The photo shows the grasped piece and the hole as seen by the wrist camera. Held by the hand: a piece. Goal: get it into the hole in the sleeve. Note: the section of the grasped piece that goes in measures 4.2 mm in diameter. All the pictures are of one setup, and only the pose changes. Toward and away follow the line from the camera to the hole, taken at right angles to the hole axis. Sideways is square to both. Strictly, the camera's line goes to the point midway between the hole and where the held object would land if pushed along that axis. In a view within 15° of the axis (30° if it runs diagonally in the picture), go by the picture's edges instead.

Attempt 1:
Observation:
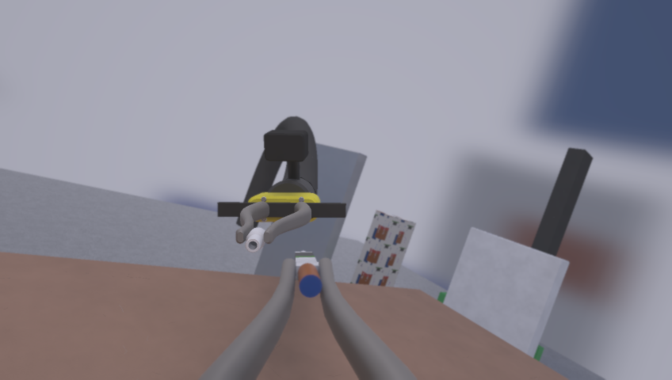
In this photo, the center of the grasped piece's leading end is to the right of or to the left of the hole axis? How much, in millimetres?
Right, 27.2 mm

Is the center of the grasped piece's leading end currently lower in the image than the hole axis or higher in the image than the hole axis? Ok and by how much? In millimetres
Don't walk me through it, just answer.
Lower, 2.2 mm

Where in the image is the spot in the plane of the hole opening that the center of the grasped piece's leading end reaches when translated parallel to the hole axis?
(302, 248)

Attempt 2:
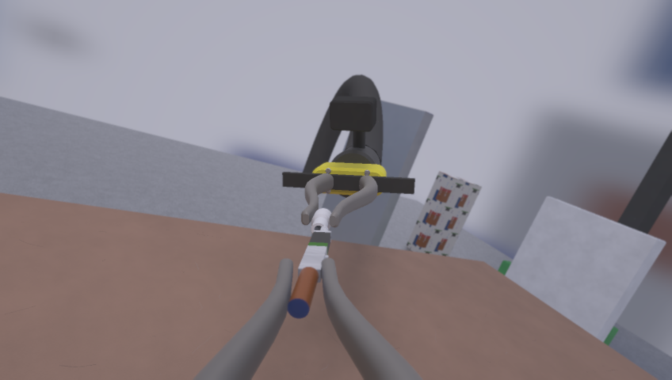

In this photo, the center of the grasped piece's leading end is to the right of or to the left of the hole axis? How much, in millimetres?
Right, 2.9 mm

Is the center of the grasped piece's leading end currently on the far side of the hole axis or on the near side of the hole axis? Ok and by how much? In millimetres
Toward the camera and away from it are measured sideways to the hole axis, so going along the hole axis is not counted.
Near side, 1.9 mm

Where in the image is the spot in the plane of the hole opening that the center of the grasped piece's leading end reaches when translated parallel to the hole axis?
(325, 228)

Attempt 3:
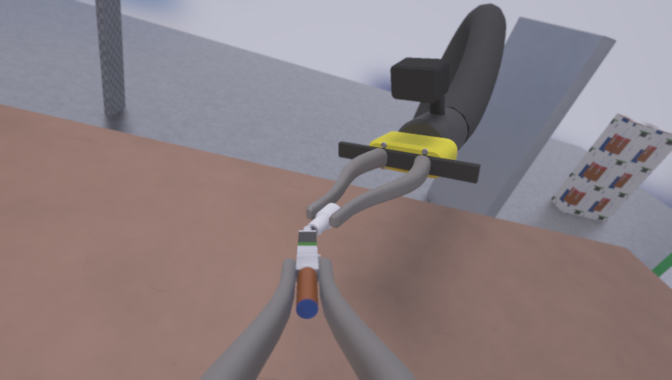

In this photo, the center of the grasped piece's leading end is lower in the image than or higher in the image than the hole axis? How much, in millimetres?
Higher, 2.3 mm

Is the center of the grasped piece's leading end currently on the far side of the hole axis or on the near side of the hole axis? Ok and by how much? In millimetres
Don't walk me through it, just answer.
Far side, 1.6 mm

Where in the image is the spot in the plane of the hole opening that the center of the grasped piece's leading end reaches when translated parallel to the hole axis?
(308, 228)
